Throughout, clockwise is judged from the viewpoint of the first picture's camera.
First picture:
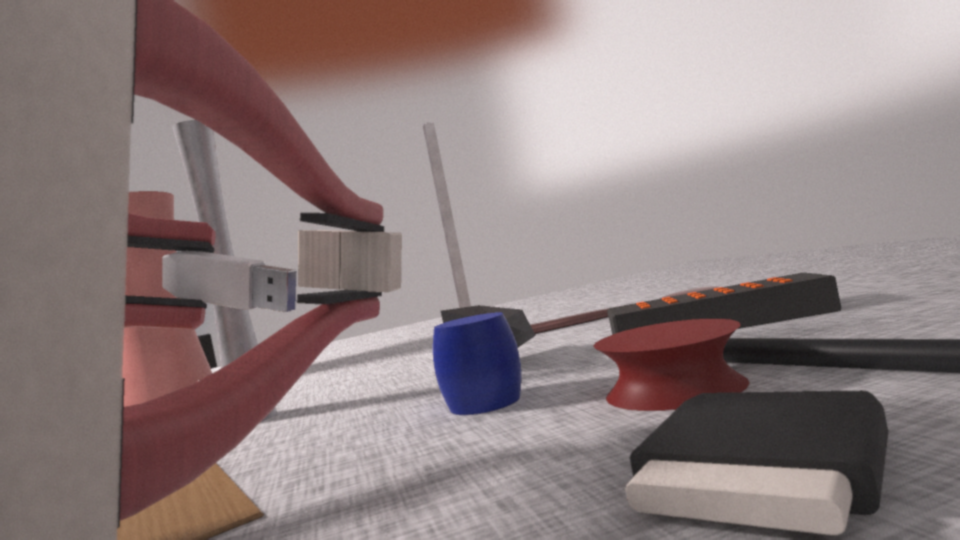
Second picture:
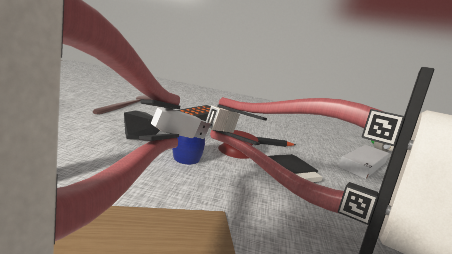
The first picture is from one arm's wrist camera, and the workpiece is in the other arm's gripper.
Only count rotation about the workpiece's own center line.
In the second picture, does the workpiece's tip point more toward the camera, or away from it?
Away
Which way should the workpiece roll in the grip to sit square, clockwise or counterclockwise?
Clockwise
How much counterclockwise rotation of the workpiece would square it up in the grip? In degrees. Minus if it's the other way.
-20.1
